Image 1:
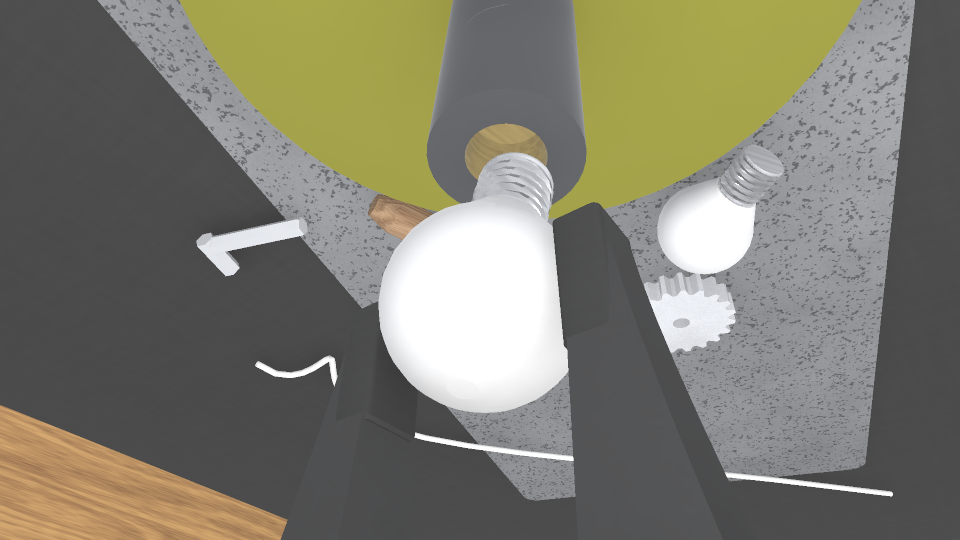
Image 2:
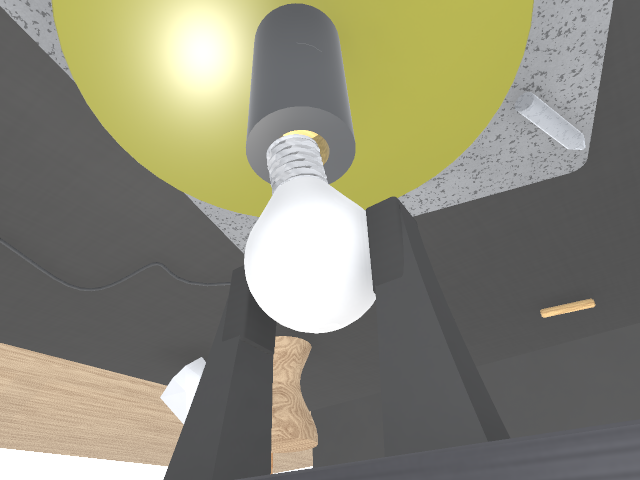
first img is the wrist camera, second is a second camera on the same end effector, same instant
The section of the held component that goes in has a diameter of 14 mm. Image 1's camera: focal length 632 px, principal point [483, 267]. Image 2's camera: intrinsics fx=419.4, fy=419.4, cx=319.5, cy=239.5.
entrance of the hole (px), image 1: [506, 158]
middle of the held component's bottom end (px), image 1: [517, 183]
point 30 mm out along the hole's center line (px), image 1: [500, 284]
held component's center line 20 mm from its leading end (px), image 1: [498, 253]
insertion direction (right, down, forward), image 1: [0.05, -0.75, 0.66]
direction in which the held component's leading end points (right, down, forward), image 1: [0.19, -0.66, 0.73]
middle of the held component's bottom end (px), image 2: [292, 152]
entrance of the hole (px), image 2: [301, 152]
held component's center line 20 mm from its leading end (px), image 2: [306, 216]
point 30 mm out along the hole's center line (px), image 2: [304, 243]
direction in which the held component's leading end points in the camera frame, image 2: [-0.19, -0.85, 0.50]
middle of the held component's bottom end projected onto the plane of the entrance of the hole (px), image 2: [292, 144]
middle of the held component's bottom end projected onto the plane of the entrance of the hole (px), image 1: [517, 171]
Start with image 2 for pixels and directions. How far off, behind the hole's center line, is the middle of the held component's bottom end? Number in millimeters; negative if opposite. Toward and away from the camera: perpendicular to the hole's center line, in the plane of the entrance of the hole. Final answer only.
-3
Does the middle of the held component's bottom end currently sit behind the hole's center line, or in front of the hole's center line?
in front
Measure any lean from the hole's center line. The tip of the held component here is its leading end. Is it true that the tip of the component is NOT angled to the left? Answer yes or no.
no
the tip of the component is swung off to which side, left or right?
left
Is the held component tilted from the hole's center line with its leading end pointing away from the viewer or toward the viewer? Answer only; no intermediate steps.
toward
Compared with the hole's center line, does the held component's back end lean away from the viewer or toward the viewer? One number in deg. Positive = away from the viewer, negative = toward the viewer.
6
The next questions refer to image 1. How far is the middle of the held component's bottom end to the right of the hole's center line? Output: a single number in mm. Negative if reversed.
2
